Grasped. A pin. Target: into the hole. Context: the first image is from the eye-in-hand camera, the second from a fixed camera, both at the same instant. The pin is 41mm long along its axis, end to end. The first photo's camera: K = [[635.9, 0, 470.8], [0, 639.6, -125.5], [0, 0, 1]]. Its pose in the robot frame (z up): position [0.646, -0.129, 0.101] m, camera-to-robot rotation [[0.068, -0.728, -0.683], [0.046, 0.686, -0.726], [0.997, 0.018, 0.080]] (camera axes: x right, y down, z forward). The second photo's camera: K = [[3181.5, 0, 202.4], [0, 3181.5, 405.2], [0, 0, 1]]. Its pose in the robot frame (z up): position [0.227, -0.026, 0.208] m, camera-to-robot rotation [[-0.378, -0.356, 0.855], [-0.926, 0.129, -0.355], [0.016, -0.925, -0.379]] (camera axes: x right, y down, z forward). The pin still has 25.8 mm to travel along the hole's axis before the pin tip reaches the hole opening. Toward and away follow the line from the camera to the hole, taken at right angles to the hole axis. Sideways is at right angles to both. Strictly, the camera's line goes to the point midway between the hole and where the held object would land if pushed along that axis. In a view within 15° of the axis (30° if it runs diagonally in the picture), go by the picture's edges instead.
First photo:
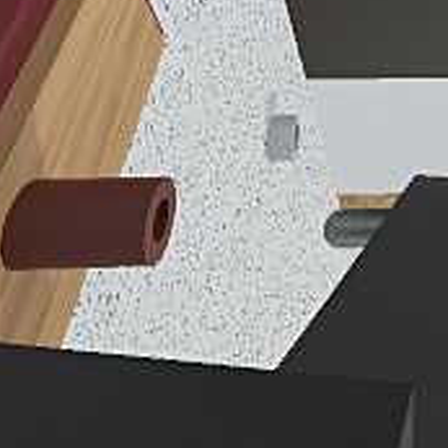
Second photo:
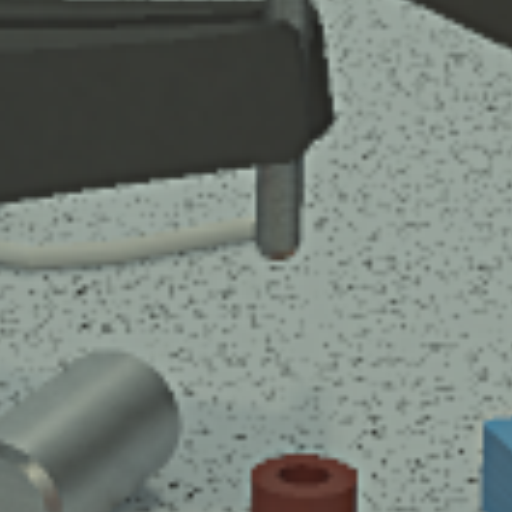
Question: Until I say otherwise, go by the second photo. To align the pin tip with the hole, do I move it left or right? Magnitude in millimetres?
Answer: 3.8 mm right

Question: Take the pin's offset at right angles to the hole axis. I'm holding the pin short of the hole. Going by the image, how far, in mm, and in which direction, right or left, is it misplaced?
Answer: 3.8 mm, left

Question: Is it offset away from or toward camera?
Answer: Away

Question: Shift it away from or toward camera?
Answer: Toward

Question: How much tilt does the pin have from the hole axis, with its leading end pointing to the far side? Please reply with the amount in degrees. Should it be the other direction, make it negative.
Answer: 0

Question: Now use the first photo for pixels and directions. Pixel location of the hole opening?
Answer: (161, 220)

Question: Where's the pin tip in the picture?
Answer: (323, 229)

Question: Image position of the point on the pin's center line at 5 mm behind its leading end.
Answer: (356, 228)

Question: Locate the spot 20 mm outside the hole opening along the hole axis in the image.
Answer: (290, 216)

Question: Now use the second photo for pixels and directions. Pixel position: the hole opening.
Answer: (304, 475)

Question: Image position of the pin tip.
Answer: (276, 259)

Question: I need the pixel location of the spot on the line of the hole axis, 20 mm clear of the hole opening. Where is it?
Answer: (309, 313)

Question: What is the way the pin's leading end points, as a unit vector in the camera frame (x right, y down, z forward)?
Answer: [-0.03, 0.92, 0.38]

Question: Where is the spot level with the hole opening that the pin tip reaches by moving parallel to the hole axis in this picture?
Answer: (271, 469)

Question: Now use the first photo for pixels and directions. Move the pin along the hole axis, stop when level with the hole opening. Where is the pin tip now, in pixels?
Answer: (150, 233)

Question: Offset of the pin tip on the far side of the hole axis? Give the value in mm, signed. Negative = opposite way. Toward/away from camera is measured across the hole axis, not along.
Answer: -3.7

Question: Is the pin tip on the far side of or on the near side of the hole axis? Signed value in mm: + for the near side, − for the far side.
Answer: 3.7
